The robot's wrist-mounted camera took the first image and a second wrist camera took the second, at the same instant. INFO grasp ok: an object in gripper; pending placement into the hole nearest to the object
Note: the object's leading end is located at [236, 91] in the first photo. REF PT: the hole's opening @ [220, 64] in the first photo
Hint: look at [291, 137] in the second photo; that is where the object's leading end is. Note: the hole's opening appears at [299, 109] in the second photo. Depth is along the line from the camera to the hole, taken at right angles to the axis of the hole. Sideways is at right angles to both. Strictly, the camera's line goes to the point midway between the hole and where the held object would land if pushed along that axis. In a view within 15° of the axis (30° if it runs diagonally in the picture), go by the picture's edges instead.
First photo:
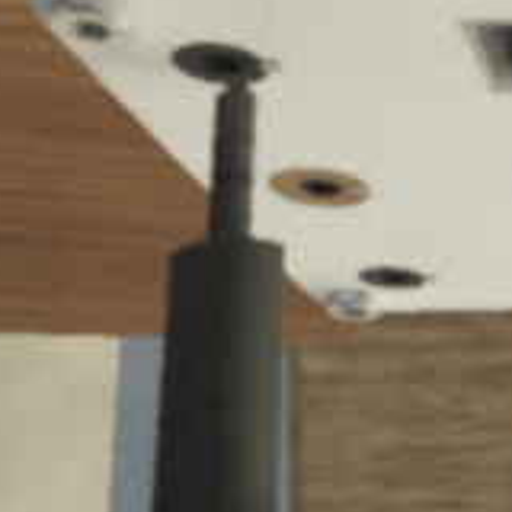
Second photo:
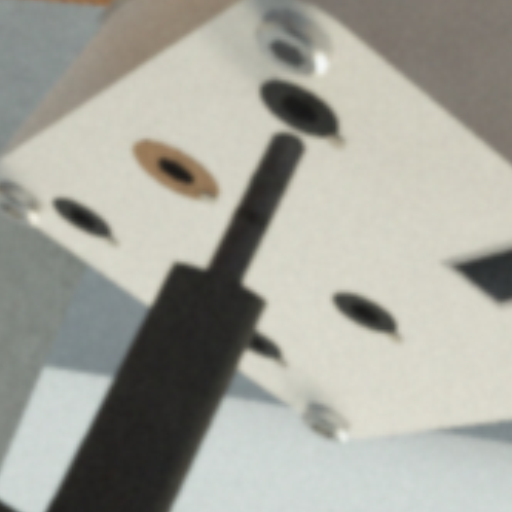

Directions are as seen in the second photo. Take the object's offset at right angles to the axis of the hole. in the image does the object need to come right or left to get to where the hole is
left
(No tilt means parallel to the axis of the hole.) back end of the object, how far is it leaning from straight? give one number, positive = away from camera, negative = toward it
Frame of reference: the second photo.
+10°
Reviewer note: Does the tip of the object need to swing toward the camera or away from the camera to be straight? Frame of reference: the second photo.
The tip needs to swing 10° away from the camera.
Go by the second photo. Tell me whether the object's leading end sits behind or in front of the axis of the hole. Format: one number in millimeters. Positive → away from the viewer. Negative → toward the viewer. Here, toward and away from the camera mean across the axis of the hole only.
1.9
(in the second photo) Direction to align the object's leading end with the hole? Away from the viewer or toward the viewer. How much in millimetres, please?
toward, 1.9 mm
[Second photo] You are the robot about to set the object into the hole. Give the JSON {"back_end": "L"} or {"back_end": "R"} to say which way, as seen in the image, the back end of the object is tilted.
{"back_end": "R"}
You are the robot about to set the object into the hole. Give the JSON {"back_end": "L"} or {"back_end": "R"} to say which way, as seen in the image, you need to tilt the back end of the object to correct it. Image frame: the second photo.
{"back_end": "L"}
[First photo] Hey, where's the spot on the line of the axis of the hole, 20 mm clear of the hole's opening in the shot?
[156, 294]
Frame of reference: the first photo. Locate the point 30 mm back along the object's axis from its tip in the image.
[217, 464]
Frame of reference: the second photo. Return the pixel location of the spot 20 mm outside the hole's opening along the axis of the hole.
[176, 302]
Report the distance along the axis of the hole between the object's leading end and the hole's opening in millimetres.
1.8 mm
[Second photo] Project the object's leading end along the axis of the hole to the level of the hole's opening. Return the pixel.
[301, 121]
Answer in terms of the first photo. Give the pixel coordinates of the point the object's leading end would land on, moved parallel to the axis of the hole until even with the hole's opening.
[241, 72]
